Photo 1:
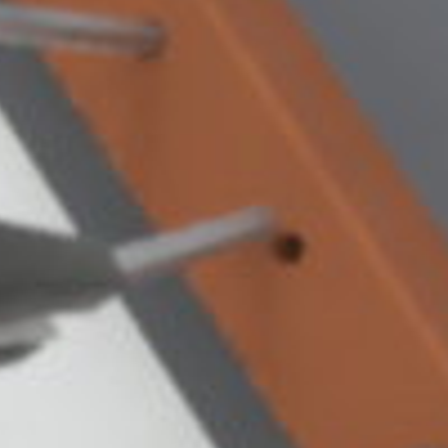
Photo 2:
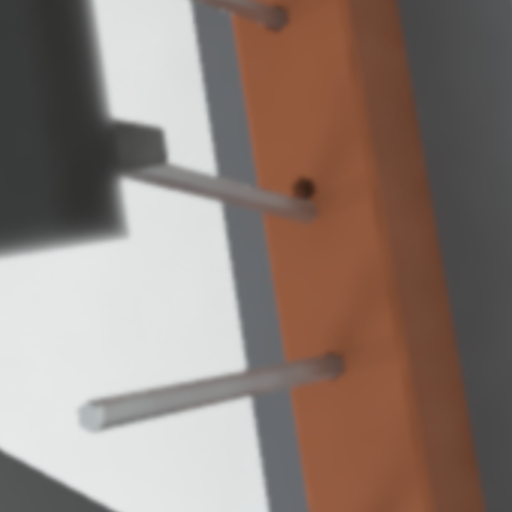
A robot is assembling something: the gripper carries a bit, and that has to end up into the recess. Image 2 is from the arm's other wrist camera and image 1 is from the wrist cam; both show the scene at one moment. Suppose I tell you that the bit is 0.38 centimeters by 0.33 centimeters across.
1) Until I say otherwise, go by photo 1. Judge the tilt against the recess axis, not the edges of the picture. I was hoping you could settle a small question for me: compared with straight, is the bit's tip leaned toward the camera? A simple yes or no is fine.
No
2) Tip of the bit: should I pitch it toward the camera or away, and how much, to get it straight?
Toward, 2.3°
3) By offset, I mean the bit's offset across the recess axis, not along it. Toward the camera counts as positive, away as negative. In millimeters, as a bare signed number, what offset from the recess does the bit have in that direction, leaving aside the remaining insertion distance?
-2.1
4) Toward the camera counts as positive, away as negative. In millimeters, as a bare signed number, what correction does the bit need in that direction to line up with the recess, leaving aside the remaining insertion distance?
2.1
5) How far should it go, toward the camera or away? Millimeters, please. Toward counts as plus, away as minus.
+2.1 mm
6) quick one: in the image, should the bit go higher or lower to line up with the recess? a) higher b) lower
b
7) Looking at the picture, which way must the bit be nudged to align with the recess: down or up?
Down
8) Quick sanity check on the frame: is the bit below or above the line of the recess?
Above
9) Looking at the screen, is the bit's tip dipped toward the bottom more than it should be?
No
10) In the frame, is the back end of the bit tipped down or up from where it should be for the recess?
down
